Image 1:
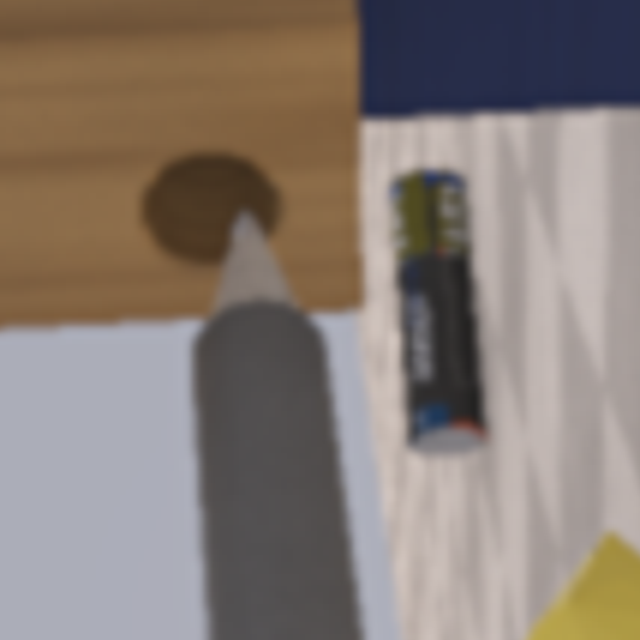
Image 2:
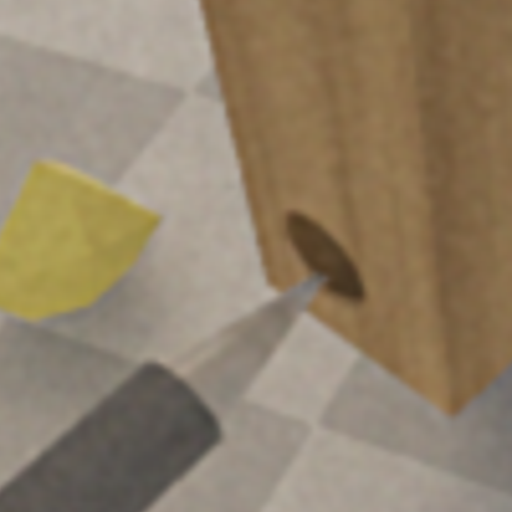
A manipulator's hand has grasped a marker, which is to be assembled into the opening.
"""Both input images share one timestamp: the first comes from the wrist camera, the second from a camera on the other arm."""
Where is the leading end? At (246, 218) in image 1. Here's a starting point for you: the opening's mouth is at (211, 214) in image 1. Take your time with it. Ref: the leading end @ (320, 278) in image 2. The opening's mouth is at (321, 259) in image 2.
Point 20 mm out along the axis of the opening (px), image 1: (215, 351)
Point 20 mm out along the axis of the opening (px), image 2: (185, 371)
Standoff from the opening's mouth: 0.04 cm
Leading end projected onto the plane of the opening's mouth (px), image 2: (322, 276)
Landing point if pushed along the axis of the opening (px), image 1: (246, 215)

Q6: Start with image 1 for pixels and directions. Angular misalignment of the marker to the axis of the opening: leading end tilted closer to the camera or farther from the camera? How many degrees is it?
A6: Farther, 1.9 degrees

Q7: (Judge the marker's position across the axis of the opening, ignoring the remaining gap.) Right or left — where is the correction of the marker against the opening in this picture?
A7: Left

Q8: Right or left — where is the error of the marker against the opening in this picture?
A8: Right

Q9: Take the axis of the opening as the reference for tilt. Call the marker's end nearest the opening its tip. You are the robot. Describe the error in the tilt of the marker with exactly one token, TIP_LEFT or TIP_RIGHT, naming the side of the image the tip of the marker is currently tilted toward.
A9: TIP_LEFT

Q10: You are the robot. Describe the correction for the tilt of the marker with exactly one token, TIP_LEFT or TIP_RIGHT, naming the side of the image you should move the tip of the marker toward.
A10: TIP_RIGHT
